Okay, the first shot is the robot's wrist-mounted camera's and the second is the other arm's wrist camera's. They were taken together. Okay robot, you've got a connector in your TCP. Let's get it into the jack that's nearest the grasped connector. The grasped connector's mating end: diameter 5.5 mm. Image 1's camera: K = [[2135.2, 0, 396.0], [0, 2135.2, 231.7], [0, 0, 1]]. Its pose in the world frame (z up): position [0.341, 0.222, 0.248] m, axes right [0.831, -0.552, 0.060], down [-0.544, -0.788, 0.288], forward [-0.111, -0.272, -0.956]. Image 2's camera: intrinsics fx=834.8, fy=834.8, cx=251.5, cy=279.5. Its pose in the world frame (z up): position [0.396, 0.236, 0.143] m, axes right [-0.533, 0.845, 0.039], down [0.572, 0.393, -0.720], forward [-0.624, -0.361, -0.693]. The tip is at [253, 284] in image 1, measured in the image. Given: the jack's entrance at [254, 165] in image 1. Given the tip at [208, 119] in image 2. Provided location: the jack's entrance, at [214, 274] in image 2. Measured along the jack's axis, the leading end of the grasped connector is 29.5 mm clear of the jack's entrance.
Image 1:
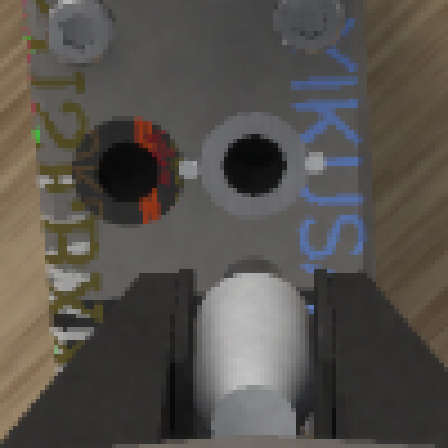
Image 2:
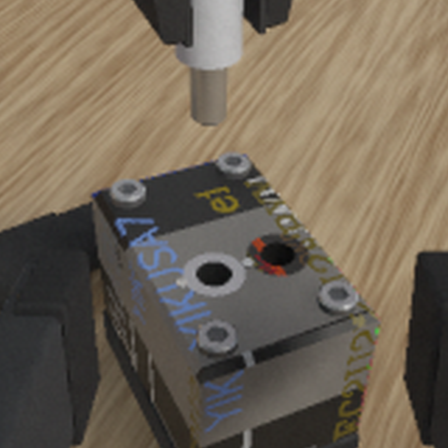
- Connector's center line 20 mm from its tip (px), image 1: [253, 366]
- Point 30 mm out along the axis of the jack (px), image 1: [253, 256]
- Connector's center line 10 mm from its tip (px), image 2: [208, 58]
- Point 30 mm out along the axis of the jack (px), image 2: [215, 126]
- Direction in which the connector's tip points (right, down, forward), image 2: [-0.03, 0.72, 0.69]
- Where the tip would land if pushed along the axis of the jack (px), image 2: [208, 264]
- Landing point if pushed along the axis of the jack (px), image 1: [254, 192]
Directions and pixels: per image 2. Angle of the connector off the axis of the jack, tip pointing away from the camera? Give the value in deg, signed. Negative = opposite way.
0
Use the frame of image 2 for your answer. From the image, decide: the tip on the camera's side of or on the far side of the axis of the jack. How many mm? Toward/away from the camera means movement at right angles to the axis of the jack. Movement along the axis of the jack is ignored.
2.5 mm to the far side
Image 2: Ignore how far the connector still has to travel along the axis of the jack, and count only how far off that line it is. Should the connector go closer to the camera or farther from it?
Closer
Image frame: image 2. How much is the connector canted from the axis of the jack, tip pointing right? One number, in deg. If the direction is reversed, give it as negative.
0
